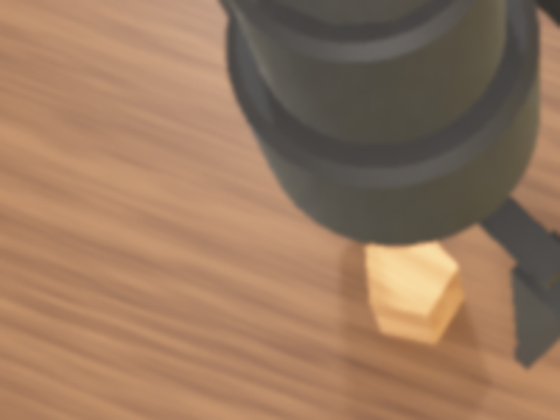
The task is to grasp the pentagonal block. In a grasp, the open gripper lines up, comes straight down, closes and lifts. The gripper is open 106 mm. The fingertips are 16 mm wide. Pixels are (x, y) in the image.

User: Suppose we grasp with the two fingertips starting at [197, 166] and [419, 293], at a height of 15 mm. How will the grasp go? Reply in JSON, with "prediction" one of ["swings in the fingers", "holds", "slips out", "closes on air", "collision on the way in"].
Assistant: {"prediction": "collision on the way in"}
